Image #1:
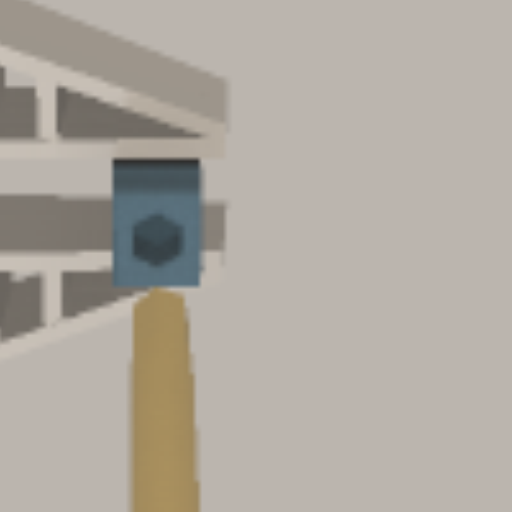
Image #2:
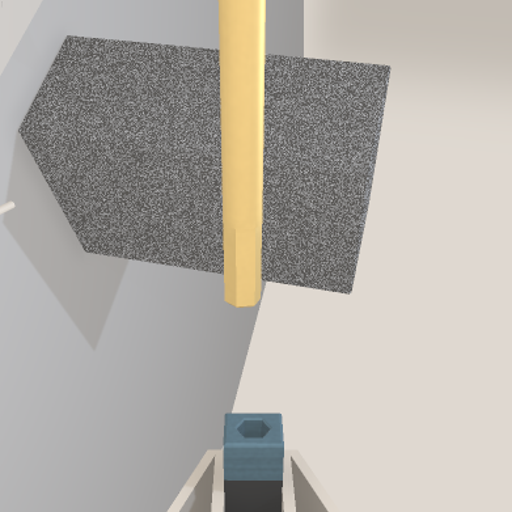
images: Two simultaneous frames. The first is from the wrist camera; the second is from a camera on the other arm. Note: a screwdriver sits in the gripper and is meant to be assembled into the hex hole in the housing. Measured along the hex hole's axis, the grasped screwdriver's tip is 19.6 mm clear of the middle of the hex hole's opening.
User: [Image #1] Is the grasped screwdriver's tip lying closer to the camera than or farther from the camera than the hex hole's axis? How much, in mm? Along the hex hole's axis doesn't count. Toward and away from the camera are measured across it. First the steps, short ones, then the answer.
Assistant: Image #1: leading end at (161, 312), hex hole at (156, 241)
Image #2: leading end at (242, 301), hex hole at (253, 427)
Let g be the gap along the axis, d the offset away from image #1's camera, and s the offset to the right in image #1
s ≈ 0.4 mm
In image #1 it looks 5.4 mm out along the axis: 0.35 g + 0.94 d = 5.4
In image #2 it looks 15.7 mm out along the axis: 0.79 g + 0.01 d + 0.61 s = 15.7
Solving: g = 19.6 mm, d = -1.5 mm
Final answer: 1.5 mm closer

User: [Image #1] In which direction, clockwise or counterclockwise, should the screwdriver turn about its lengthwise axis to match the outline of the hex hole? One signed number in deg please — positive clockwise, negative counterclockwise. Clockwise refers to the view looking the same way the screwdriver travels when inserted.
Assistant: 11
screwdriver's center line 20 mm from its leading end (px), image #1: (163, 420)
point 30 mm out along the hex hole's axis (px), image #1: (156, 384)
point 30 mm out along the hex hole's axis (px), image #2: (255, 220)
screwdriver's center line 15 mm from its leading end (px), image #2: (242, 179)
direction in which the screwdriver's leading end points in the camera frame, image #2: [0.00, 0.85, 0.53]
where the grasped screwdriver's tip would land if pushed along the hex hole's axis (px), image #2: (243, 425)
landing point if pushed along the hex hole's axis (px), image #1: (161, 224)

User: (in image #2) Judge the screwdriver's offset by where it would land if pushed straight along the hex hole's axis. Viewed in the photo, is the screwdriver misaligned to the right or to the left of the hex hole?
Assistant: Left

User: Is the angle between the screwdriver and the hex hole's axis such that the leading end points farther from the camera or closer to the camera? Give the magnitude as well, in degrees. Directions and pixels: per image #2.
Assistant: 0°

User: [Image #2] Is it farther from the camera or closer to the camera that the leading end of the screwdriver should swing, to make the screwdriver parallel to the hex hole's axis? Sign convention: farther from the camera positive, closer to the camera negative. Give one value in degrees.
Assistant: 0
